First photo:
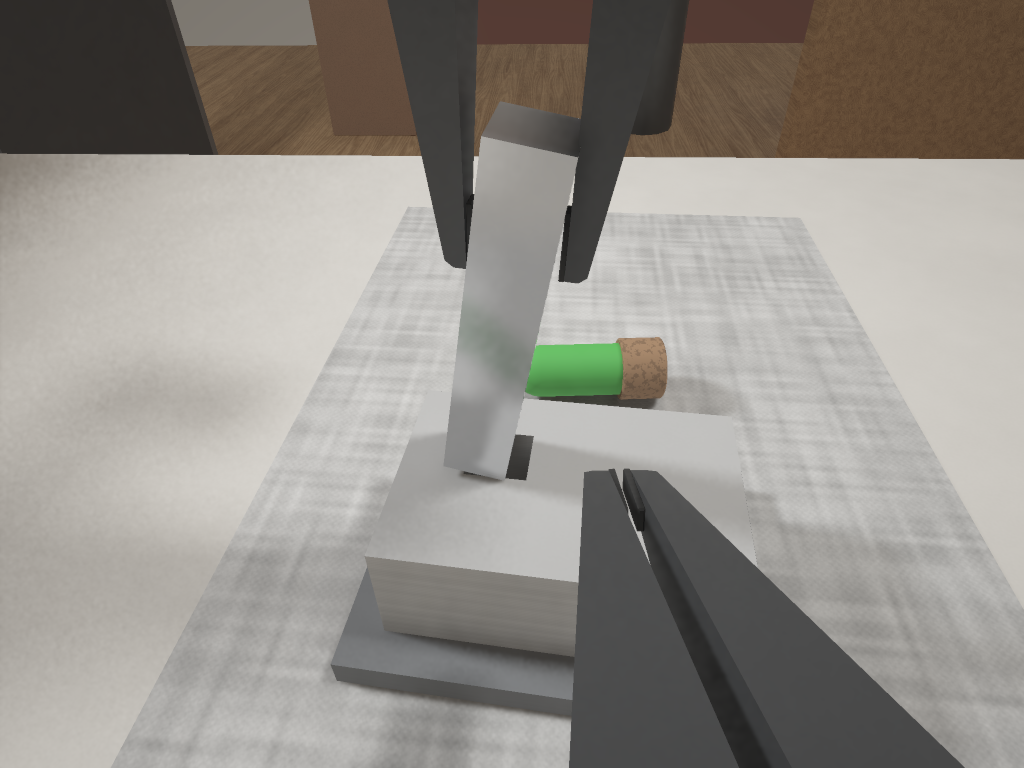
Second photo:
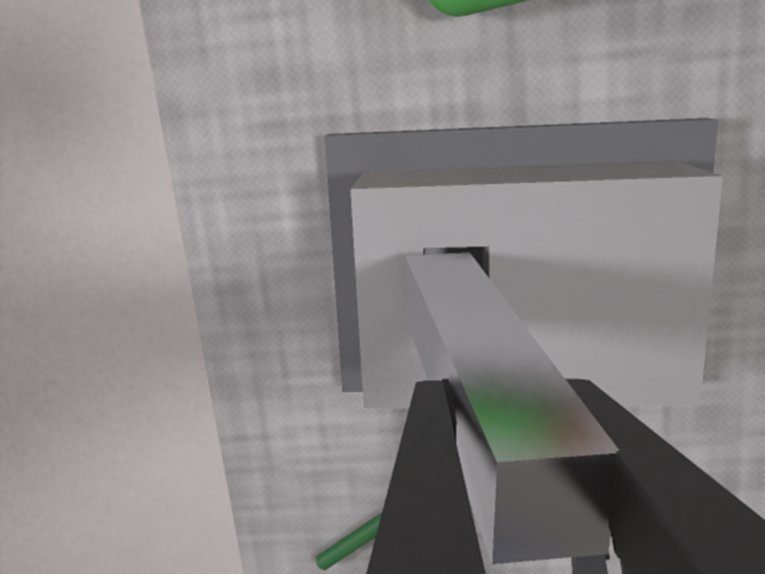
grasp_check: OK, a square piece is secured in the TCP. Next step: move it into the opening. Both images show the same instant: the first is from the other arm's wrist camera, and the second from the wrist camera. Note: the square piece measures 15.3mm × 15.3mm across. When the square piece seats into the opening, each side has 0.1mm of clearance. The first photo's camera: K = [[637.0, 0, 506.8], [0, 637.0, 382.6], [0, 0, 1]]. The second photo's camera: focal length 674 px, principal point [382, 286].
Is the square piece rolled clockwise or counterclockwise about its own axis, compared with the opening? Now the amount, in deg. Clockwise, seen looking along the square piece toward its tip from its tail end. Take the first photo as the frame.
2° clockwise
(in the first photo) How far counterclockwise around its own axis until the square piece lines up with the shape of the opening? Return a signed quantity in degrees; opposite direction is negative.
2
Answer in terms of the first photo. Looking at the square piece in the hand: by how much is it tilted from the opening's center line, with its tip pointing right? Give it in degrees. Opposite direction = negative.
-9
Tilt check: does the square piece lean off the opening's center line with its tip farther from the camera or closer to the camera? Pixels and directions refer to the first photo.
Farther
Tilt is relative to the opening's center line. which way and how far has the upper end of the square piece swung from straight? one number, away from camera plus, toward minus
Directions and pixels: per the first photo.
-5°
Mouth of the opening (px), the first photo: [499, 454]
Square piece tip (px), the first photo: [480, 450]
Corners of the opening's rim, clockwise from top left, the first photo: [475, 430], [533, 435], [526, 480], [463, 474]
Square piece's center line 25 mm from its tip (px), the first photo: [492, 379]
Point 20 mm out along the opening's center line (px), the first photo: [497, 394]
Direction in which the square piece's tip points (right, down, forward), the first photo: [-0.14, 0.71, 0.69]
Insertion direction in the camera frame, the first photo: [0.02, 0.77, 0.64]
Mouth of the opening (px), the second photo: [456, 278]
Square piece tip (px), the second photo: [437, 285]
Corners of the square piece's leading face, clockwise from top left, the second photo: [405, 255], [469, 252], [467, 313], [405, 316]
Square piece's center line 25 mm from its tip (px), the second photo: [458, 326]
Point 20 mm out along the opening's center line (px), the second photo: [459, 305]
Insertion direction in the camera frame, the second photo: [0.07, -0.29, 0.95]
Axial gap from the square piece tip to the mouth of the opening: 2 mm
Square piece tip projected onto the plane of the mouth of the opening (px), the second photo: [437, 282]
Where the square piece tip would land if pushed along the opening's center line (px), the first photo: [480, 455]
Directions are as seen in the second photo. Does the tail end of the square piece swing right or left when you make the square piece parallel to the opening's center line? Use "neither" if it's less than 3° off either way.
Left
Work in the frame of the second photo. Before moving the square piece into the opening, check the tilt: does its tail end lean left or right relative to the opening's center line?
Right
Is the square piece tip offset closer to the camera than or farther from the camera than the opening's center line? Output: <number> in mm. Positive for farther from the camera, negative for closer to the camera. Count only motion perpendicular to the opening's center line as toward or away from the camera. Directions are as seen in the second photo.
1
